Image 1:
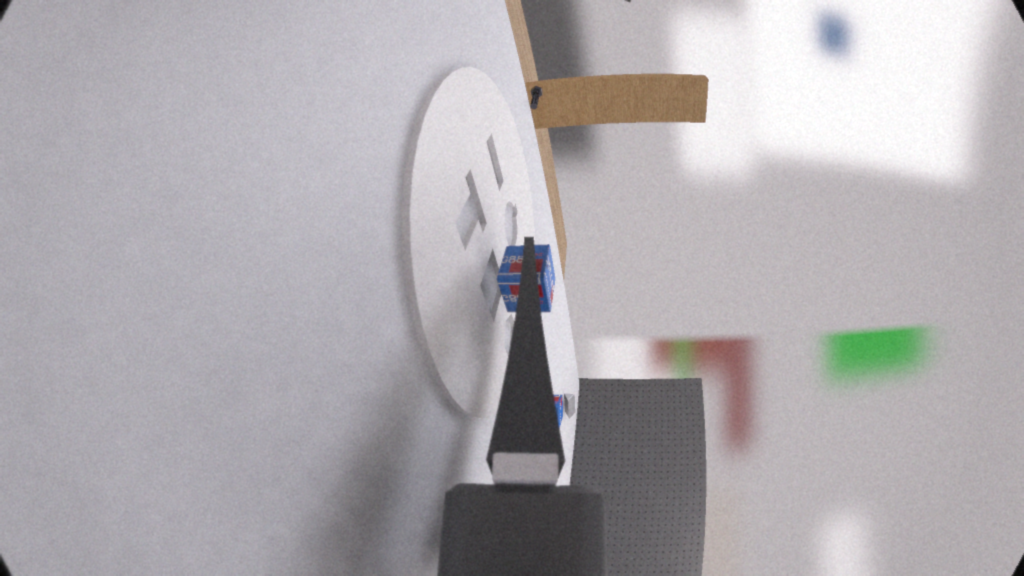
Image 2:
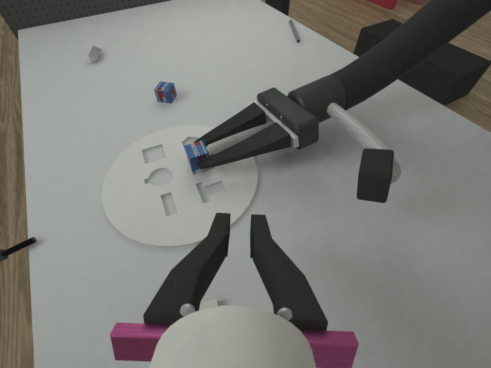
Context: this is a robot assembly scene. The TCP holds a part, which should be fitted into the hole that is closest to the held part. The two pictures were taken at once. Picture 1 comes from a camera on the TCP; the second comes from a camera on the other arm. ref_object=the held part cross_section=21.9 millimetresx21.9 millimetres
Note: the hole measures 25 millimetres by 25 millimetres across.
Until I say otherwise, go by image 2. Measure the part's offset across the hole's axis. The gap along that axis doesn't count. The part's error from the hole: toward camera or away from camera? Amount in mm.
Toward camera, 2 mm.
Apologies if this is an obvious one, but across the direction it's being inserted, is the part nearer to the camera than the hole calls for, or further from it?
nearer
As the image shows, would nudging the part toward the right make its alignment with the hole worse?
No
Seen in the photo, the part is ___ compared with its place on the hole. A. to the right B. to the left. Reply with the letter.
B
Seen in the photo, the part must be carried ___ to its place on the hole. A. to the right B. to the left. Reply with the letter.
A
